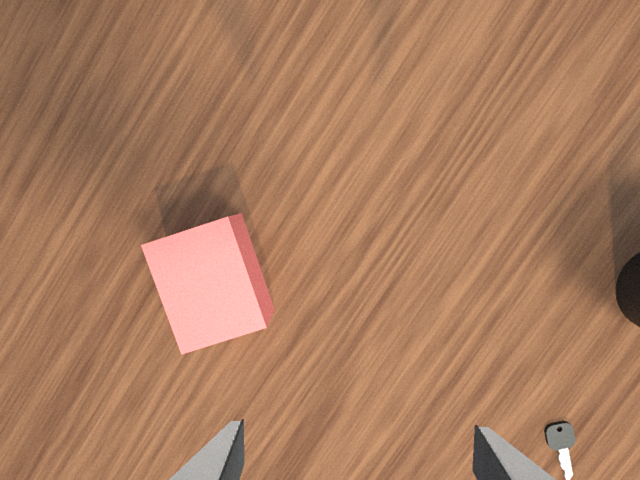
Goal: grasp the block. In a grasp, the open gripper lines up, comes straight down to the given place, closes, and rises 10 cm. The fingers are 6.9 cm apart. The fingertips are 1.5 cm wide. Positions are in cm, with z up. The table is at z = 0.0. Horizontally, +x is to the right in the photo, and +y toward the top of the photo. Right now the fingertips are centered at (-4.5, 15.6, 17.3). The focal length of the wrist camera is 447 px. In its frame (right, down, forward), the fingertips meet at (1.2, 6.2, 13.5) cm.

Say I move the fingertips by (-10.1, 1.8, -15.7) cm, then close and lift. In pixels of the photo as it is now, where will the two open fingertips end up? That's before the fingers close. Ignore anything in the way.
(134, 280) and (239, 282)

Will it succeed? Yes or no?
No

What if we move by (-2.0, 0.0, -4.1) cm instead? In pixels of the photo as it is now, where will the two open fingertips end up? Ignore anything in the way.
(214, 383) and (389, 387)

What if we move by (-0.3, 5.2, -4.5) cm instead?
(255, 252) and (433, 255)

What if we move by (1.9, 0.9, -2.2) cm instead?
(309, 382) and (508, 387)

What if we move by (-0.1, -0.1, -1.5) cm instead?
(250, 421) and (456, 426)

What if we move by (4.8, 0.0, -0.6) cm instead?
(399, 432) and (621, 438)

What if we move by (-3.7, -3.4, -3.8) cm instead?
(172, 469) and (346, 474)

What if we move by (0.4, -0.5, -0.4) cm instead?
(260, 449) and (481, 455)

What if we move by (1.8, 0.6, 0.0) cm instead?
(304, 422) and (536, 428)
